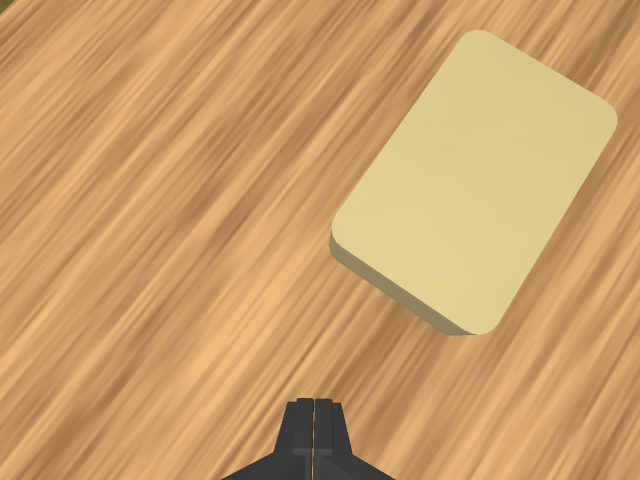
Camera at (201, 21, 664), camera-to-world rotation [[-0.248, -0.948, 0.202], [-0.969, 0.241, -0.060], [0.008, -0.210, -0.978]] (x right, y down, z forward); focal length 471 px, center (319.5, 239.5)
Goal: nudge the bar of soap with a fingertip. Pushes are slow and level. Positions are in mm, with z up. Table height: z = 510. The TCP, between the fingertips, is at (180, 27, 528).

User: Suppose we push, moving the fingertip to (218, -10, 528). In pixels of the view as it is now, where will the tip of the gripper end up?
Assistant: (404, 256)

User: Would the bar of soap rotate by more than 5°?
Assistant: No
